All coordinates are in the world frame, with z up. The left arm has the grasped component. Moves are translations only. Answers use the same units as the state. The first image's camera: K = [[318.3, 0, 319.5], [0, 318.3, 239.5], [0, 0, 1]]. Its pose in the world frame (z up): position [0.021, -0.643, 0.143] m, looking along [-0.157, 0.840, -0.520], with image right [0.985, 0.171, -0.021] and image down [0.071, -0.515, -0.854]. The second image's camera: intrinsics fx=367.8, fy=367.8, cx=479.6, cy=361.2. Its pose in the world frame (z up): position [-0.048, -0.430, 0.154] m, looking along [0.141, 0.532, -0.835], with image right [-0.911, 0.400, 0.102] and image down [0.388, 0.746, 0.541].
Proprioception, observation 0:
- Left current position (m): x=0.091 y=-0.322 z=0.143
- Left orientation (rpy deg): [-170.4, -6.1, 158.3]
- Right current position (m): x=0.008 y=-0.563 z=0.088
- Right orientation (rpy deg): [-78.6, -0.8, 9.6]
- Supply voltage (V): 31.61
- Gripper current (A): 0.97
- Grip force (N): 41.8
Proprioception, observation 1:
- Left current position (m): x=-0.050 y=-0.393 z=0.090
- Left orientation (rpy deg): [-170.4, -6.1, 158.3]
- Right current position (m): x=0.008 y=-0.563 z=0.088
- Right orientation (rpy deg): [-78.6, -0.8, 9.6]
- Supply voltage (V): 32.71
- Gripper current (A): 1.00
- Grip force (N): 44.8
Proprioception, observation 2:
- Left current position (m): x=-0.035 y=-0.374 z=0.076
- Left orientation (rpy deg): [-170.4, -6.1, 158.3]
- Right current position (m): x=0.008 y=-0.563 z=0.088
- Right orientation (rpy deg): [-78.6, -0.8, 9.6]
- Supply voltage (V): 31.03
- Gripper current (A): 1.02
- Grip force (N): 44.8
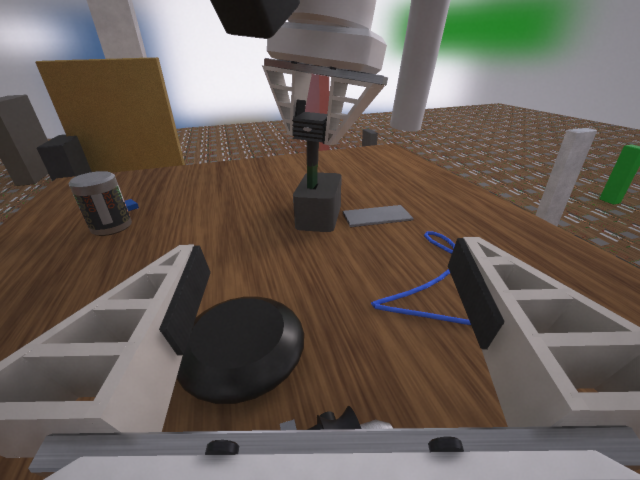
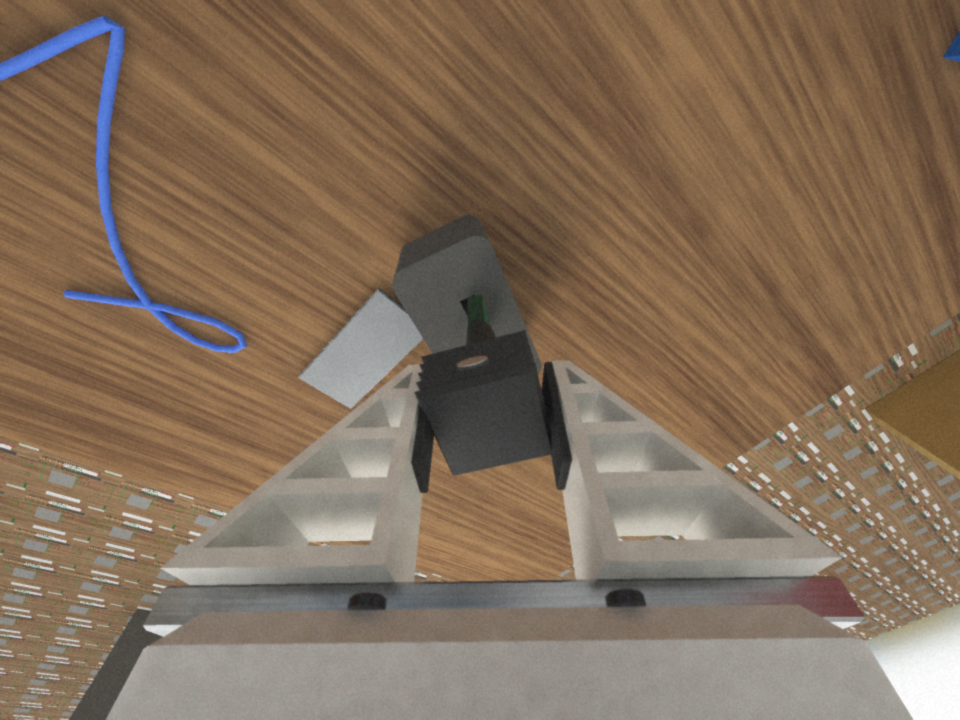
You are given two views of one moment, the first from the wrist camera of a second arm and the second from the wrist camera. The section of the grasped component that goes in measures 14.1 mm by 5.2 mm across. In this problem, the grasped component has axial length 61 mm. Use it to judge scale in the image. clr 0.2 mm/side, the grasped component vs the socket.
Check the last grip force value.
44.8 N

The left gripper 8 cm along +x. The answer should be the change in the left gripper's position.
x=0.080 y=0.000 z=0.000
